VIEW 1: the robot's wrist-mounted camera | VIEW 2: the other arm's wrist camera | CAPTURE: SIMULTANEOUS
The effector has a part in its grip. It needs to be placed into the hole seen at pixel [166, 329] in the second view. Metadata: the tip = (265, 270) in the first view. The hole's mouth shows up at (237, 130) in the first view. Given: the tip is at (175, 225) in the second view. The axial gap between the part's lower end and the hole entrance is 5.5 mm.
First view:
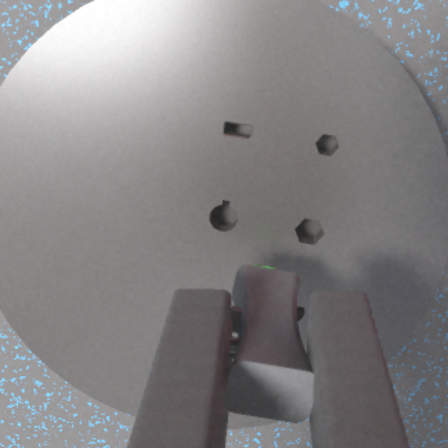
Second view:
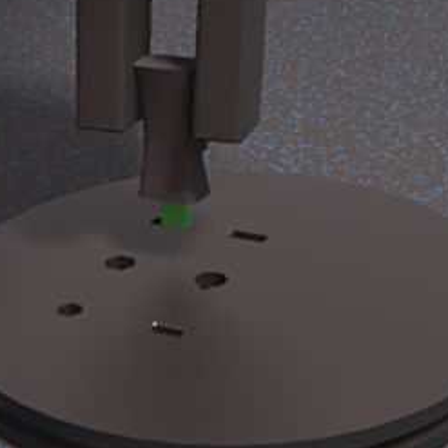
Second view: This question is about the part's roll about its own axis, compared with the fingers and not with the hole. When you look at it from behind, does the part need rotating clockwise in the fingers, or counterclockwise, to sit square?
counterclockwise

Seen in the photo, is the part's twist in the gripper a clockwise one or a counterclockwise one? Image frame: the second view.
It's a clockwise twist.

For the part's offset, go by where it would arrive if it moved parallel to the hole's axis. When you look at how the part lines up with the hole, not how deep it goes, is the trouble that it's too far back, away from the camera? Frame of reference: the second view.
Yes

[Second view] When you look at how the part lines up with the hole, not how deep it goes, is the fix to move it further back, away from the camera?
No

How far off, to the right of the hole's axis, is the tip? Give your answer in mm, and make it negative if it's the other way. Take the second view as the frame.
2.0

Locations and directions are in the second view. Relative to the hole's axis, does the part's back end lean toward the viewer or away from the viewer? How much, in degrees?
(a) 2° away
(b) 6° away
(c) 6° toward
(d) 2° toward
a

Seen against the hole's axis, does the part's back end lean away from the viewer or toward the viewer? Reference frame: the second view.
Away
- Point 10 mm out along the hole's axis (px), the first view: (234, 143)
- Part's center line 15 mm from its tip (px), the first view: (267, 323)
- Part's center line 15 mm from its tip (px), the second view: (172, 140)
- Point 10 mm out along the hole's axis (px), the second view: (164, 271)
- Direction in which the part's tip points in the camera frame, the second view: [0.03, 0.89, 0.44]
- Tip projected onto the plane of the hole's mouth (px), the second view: (176, 254)
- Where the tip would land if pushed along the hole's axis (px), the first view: (264, 256)
